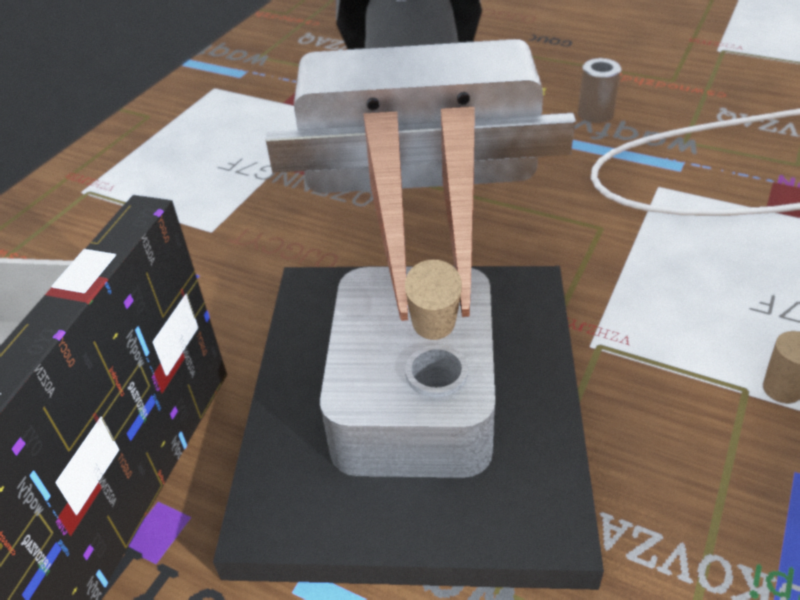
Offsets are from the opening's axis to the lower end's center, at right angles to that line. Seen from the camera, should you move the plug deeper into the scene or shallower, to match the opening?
Shallower
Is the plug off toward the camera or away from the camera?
away from the camera
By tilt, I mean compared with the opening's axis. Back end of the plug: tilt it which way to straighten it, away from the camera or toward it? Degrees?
Away from the camera, 18°
